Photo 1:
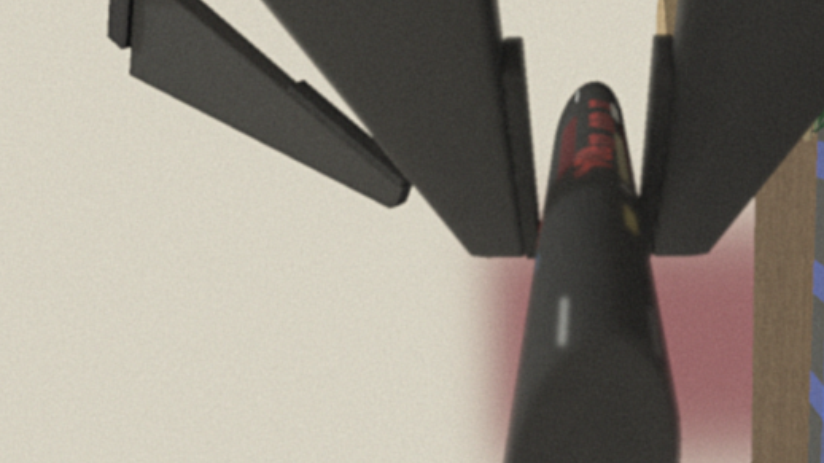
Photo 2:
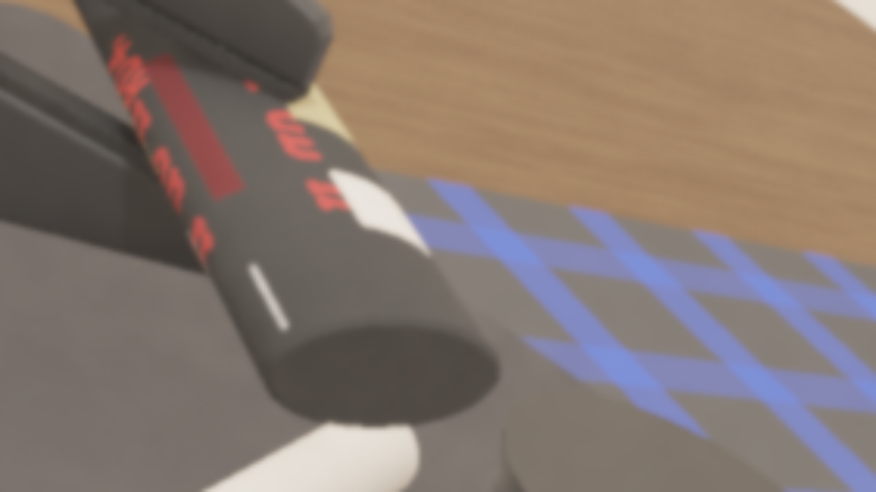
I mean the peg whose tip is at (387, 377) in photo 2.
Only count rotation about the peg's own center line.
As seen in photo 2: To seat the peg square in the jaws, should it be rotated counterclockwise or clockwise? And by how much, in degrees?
Clockwise, 8 deg
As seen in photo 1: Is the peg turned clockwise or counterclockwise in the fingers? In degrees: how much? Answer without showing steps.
Clockwise, 8 deg
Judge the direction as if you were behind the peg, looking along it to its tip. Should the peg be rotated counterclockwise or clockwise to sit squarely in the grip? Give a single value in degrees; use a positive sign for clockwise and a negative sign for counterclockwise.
-8
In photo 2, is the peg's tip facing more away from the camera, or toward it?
Toward
